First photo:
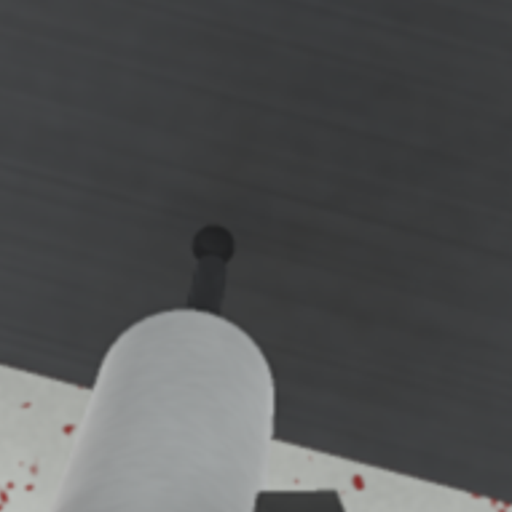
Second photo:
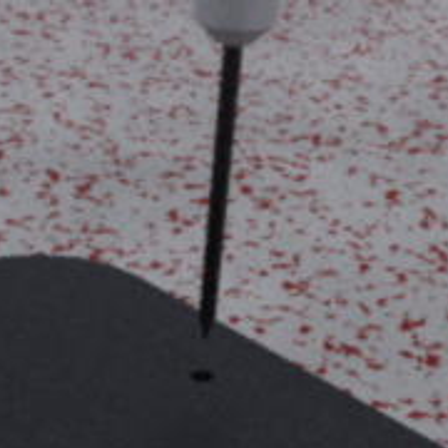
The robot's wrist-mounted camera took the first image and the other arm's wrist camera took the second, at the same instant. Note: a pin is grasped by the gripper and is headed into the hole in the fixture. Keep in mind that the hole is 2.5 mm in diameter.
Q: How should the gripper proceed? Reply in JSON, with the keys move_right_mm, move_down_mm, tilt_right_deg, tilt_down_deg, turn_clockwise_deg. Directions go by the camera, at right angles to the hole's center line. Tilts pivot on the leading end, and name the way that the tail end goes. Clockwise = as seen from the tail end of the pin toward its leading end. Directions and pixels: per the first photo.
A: {"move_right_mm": -0.1, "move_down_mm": -0.1, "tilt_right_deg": 0, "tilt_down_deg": 0, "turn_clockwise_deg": 0}
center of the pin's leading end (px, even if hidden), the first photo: (212, 262)
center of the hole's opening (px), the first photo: (213, 246)
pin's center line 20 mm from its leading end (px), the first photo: (197, 337)
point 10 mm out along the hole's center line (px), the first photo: (206, 279)
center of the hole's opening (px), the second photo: (201, 376)
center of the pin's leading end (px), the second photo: (204, 338)
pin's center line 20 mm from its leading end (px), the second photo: (223, 150)
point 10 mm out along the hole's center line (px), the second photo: (210, 289)
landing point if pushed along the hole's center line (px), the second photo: (201, 375)
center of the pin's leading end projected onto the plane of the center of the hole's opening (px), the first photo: (215, 248)
